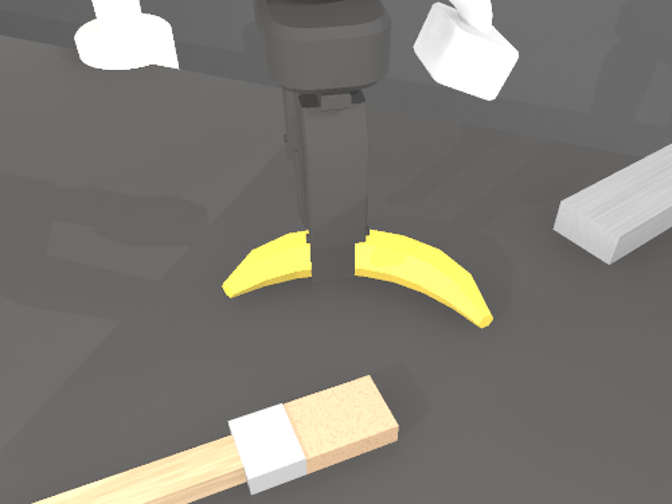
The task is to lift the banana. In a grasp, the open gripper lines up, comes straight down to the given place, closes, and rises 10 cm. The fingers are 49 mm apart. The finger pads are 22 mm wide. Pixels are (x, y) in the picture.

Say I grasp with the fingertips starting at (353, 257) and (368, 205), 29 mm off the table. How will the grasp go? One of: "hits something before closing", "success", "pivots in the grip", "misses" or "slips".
misses
